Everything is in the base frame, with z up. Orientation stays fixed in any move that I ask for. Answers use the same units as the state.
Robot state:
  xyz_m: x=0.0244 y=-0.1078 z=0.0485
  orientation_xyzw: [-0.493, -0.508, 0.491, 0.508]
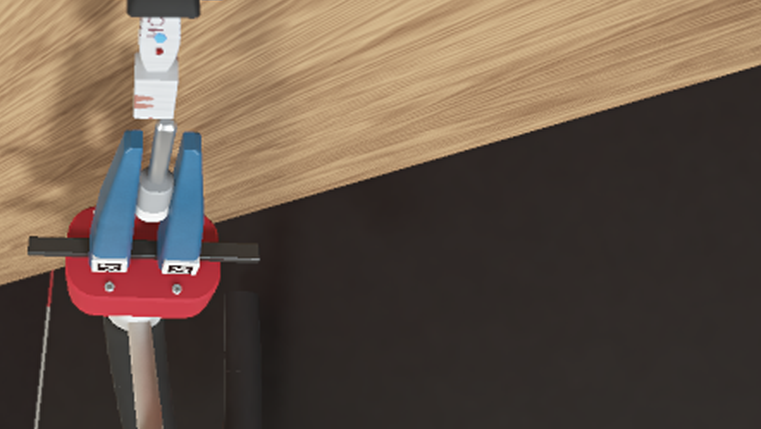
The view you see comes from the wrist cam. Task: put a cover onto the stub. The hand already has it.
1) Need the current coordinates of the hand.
x=0.0244 y=-0.1078 z=0.0485
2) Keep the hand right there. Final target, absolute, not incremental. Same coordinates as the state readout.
x=0.0244 y=-0.1078 z=0.0485
